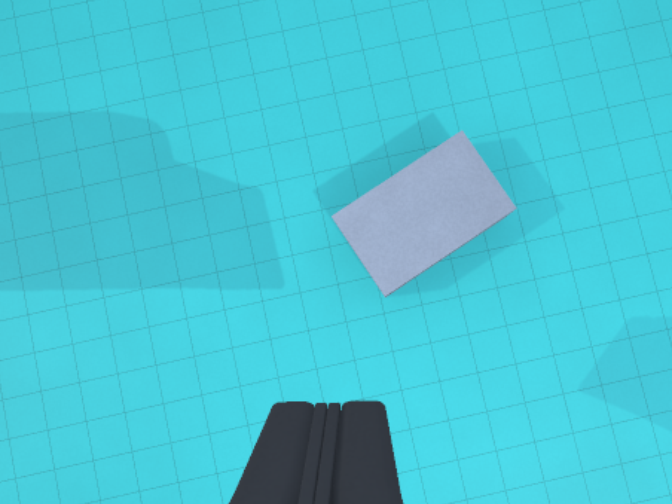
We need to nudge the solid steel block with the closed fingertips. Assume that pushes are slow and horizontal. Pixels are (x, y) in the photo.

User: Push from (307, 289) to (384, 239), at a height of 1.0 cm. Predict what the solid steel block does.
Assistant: It slides along with almost no turn.
